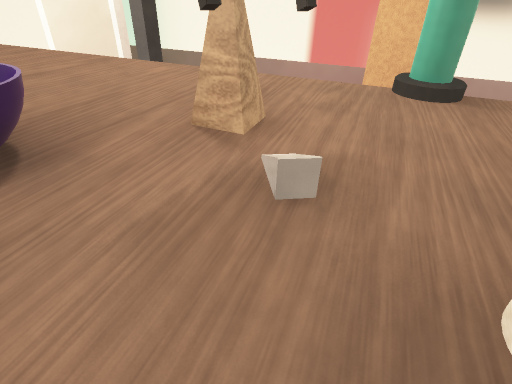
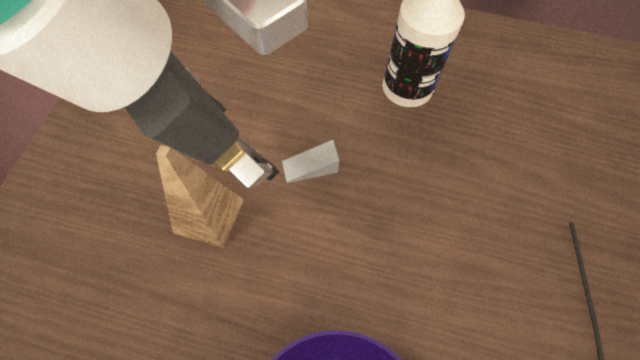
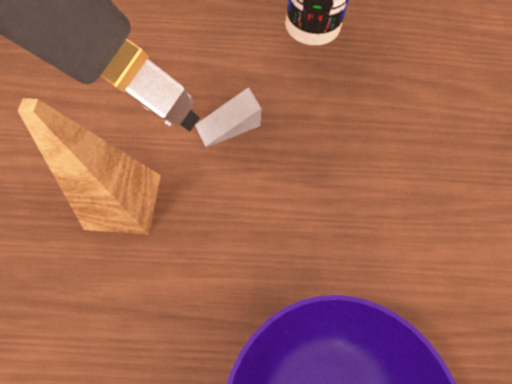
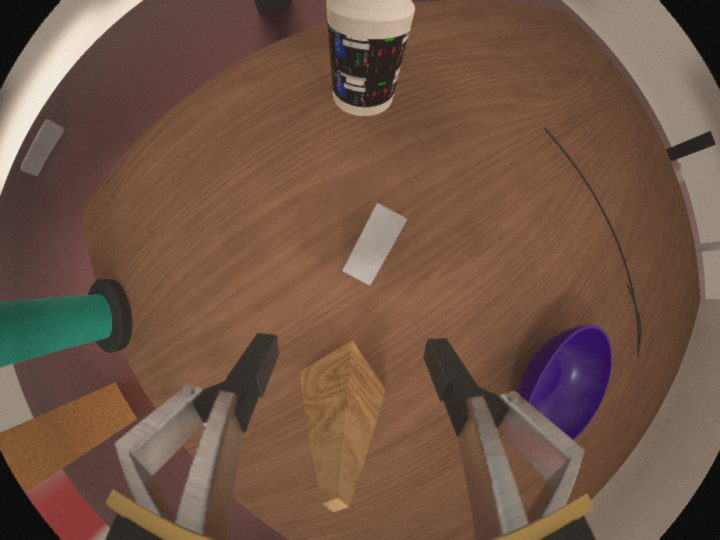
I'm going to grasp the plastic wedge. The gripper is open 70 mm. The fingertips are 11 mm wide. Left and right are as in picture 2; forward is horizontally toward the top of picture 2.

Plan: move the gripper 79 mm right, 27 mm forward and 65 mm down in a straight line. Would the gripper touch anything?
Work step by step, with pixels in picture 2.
Path of the gripper's tip: [244, 140] to [331, 151]
Height above the table: 100 mm to 34 mm
Nothing is in the way.
Answer: No.
